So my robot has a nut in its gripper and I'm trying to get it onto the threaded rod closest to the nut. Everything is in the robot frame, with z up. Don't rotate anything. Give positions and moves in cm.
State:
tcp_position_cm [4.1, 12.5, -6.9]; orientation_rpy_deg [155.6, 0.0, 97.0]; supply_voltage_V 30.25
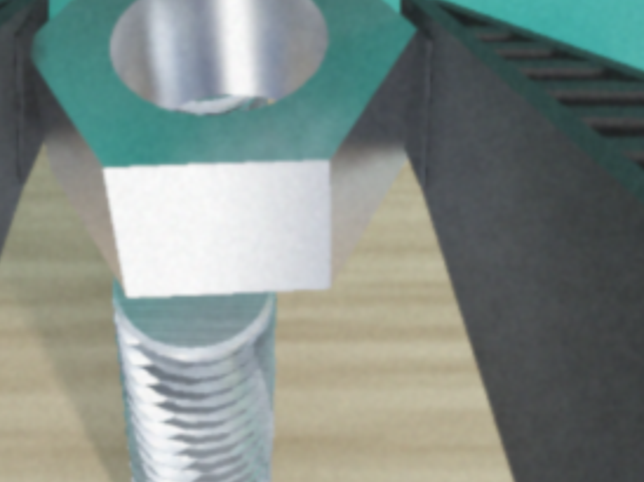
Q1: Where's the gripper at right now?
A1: [4.1, 12.5, -6.9]
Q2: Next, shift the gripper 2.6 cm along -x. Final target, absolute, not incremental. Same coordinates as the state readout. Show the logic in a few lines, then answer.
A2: Now at [4.1, 12.5, -6.9]
Move by [-2.6, 0.0, 0.0]
x: 4.1 - 2.6 = 1.5
y: 12.5 + 0.0 = 12.5
z: -6.9 + 0.0 = -6.9
=> [1.5, 12.5, -6.9]
